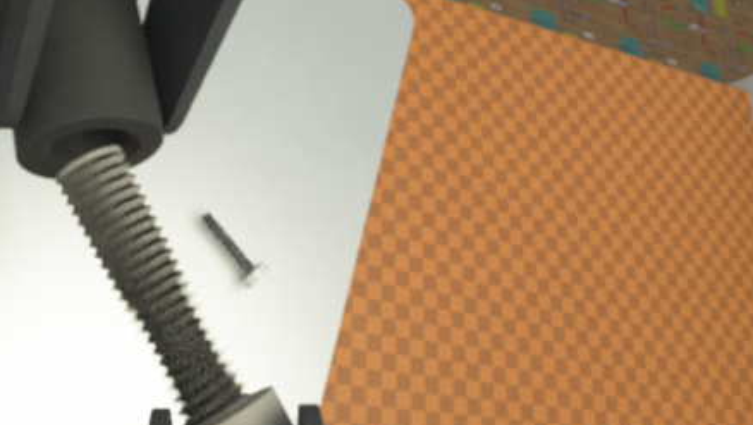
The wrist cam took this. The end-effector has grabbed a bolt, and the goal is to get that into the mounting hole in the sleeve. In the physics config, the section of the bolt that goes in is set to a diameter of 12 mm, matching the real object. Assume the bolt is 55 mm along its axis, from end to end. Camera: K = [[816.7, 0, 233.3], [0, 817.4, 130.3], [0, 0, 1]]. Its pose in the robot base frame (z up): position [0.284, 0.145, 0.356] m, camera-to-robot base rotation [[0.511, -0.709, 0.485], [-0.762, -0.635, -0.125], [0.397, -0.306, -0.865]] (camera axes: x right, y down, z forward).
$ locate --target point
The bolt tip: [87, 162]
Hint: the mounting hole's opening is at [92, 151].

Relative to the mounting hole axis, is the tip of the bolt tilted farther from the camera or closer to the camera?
closer
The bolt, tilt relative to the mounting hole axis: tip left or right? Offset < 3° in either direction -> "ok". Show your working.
Tip at [87, 162]
30 mm back along its center line: [174, 331]
If it were straight, that would be at [116, 349]
The difference has a component of 61.3 px right
At about 6.74 px/mm, that's 61.3 / 6.74 = 9.1 mm
Its rear end leans asin(9.1 / 30) = 18° that way, so its tip points left
So: left
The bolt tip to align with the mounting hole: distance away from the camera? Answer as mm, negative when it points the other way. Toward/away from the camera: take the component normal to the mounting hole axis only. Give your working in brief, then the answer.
Tip at [87, 162], mounting hole at [92, 151]
Gap along the axis ≈ 3.6 mm
Pushed straight in, it lands at [84, 142]
Its miss has a component of 9.3 px closer to the camera
Scale that way ≈ 2.54 px/mm
Offset = 9.3 / 2.54 = 3.7 mm
So: 3.7
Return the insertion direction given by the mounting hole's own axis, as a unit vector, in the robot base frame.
[0.72, 0.68, -0.16]
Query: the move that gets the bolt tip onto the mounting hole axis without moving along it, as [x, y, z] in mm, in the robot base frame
[1.0, -1.8, -3.2]
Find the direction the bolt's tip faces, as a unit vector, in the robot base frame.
[0.45, 0.89, -0.09]
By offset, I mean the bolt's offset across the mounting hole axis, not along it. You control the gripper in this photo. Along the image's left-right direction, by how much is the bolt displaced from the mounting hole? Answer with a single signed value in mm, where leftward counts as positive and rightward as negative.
+1.0 mm
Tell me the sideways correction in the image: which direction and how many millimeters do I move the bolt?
Right, 1.0 mm
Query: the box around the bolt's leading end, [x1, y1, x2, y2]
[54, 144, 119, 180]
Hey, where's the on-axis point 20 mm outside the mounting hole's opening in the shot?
[110, 265]
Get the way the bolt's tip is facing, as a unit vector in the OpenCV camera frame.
[-0.48, -0.86, 0.19]
